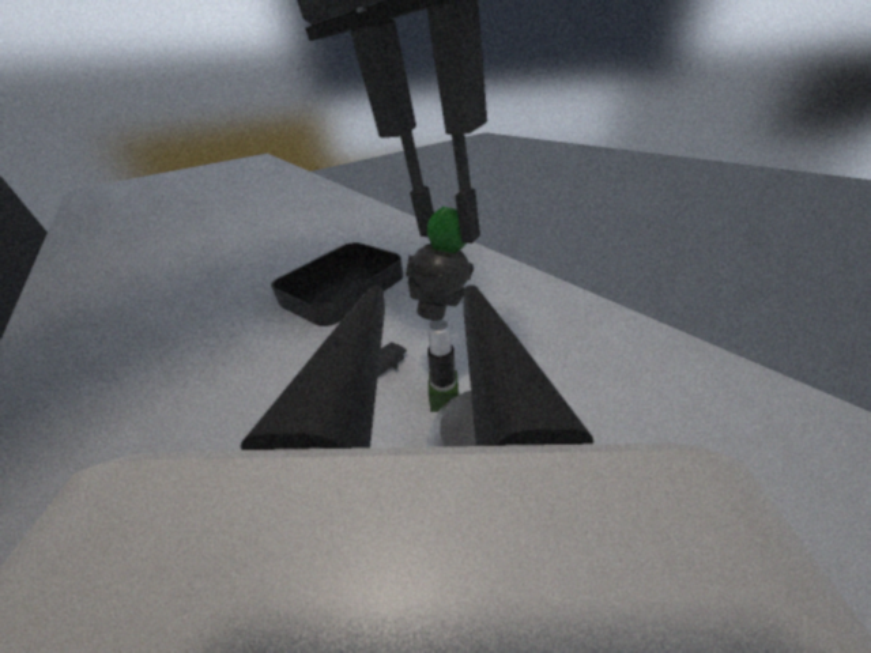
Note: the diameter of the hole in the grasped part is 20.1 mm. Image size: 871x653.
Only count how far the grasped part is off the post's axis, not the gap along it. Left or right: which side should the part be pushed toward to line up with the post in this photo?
right
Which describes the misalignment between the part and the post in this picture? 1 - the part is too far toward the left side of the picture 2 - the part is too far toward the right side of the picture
1
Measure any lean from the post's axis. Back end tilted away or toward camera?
away
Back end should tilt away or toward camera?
toward
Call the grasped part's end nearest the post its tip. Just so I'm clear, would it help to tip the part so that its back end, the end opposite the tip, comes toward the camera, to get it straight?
Yes
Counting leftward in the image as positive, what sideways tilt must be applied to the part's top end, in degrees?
15.9°
